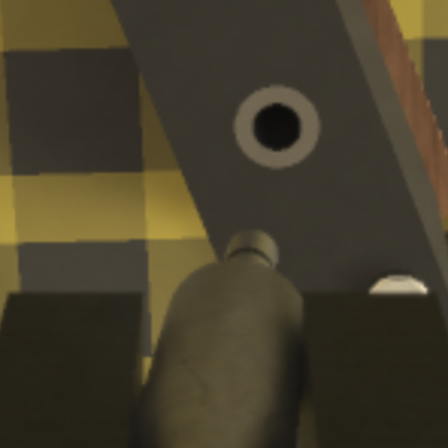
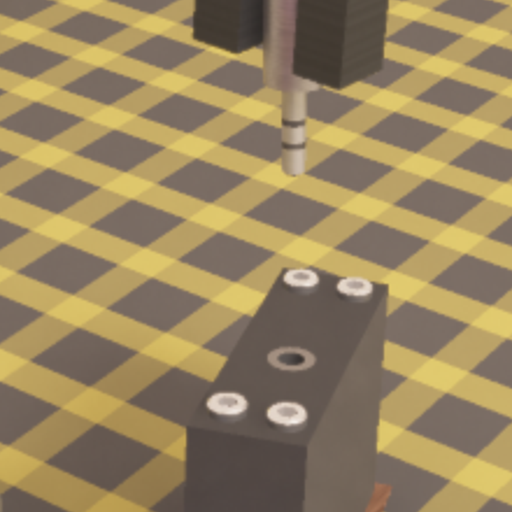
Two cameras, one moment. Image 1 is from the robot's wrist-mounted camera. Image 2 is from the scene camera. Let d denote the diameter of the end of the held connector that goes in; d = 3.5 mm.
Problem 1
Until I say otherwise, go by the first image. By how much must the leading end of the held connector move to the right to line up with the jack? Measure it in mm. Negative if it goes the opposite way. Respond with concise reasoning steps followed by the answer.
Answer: Leading end at (252, 250), jack at (277, 127)
Gap along the axis ≈ 30.0 mm
Pushed straight in, it lands at (260, 126)
Its miss has a component of 16.7 px to the left
Scale that way ≈ 11.82 px/mm
Offset = 16.7 / 11.82 = 1.4 mm
So: 1.4
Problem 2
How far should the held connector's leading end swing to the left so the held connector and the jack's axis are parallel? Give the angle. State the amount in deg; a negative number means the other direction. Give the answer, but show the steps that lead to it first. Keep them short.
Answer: Leading end at (252, 250)
30 mm back along its center line: (214, 438)
If it were straight, that would be at (240, 443)
The difference has a component of 26.3 px to the left
At about 18.36 px/mm, that's 26.3 / 18.36 = 1.4 mm
Its back end leans asin(1.4 / 30) = 3° that way, so its leading end points to the right
So: 3
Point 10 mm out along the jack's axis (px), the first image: (275, 163)
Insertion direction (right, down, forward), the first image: [0.04, -0.21, 0.98]
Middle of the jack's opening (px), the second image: (291, 359)
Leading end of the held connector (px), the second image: (293, 173)
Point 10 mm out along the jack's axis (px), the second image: (294, 299)
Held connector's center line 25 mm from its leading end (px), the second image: (295, 7)
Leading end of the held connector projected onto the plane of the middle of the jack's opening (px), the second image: (283, 356)
